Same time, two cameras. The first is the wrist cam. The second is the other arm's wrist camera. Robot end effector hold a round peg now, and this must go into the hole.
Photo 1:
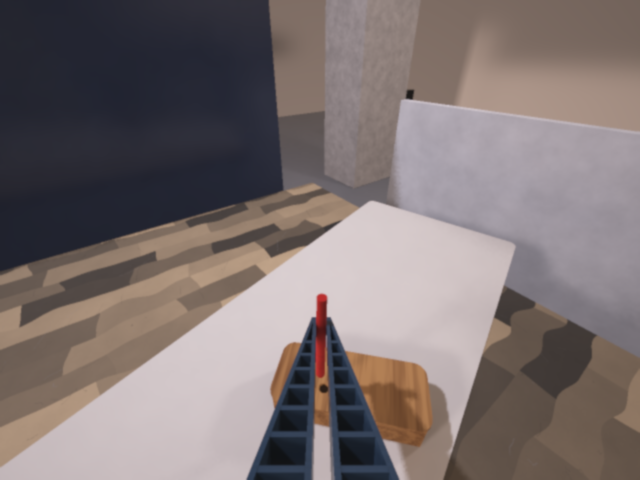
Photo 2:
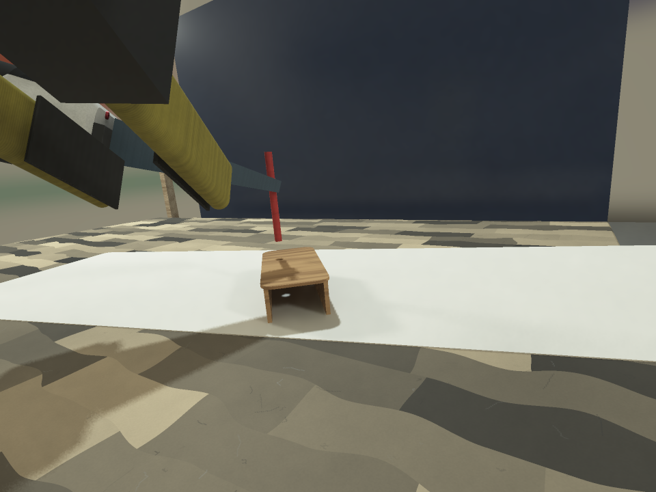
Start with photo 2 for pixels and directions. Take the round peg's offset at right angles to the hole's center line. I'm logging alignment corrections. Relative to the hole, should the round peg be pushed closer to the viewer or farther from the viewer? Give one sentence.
It should be pushed closer to the viewer.

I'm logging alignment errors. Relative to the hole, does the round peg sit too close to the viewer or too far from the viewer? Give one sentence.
It sits too far from the viewer.

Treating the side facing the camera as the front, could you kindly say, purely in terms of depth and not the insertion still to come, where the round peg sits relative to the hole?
Behind it

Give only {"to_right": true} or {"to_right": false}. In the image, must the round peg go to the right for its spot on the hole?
{"to_right": false}
